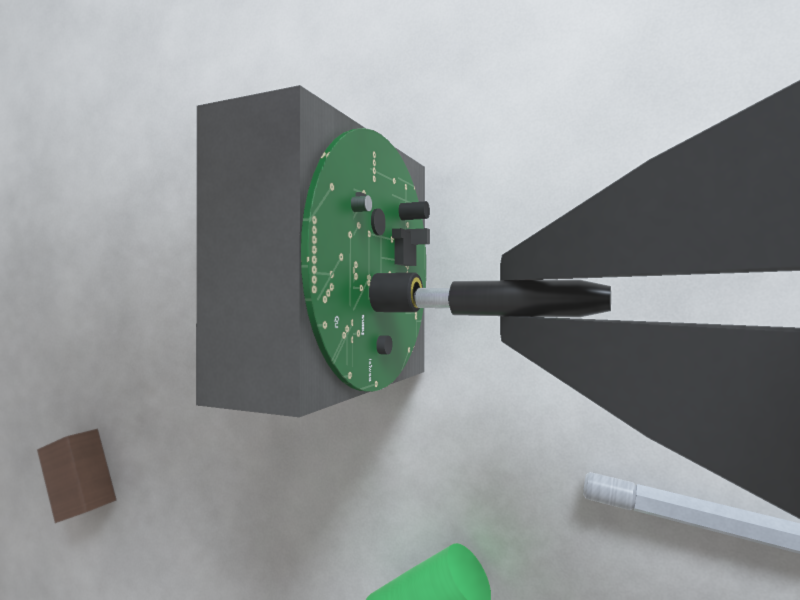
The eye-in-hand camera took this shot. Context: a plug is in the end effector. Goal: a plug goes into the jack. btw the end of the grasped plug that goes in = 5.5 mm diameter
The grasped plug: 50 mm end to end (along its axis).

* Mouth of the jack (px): [416, 292]
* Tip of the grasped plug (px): [416, 298]
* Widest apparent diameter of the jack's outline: 22 px
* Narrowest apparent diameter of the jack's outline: 8 px
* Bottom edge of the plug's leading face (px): [416, 305]
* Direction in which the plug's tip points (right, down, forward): [-0.91, 0.00, 0.41]
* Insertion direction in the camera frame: [-0.91, 0.00, 0.40]
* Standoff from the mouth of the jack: 0.2 mm
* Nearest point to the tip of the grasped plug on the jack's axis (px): [417, 292]
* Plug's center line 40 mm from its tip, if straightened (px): [567, 298]

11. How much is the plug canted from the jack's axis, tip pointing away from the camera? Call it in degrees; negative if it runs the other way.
0

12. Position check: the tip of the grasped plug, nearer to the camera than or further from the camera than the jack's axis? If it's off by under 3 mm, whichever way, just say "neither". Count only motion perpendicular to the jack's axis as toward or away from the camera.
neither
